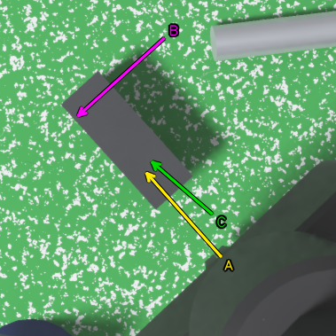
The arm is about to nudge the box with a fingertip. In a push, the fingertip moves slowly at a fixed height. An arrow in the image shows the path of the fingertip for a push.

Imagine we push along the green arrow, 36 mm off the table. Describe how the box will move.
It slides along with almost no turn.
